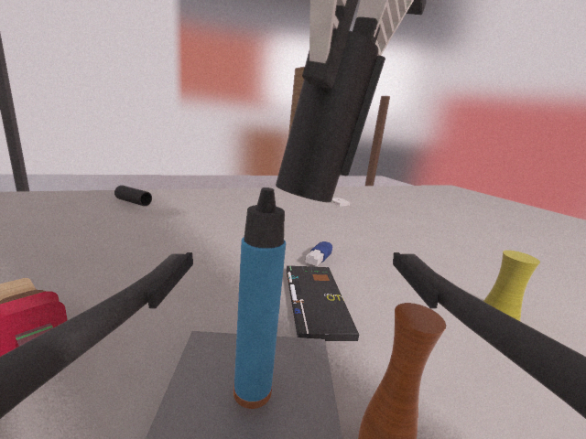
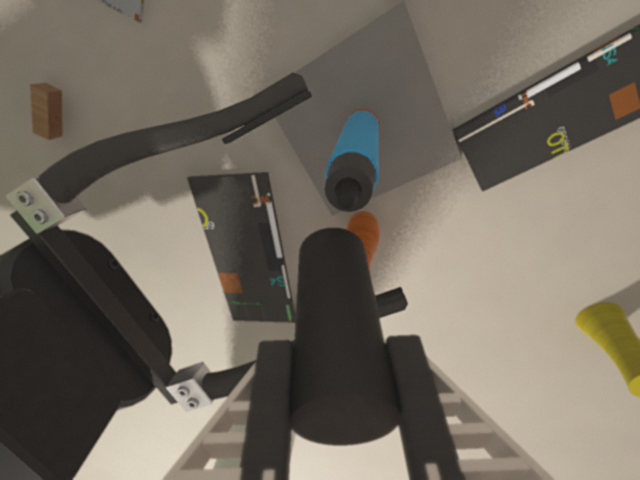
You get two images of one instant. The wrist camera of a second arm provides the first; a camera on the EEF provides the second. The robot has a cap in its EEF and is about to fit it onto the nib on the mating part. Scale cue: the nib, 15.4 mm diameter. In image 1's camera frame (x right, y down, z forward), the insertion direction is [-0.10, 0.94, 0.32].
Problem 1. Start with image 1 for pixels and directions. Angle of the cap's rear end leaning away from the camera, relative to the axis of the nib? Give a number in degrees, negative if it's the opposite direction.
6
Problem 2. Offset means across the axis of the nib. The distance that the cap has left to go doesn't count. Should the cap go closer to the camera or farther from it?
Farther
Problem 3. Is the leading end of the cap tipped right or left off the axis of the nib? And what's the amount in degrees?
Left, 10°
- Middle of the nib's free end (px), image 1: (267, 189)
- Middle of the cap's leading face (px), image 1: (303, 193)
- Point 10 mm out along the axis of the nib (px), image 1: (269, 161)
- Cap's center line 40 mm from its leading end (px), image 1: (340, 66)
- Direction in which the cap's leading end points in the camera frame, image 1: [-0.27, 0.94, 0.21]
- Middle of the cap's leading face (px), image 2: (331, 254)
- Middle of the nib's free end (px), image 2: (345, 201)
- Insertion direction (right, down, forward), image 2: [0.15, -0.50, 0.85]
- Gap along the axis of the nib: 2.0 mm
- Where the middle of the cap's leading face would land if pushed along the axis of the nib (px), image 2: (332, 250)
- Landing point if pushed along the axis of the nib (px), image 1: (302, 199)
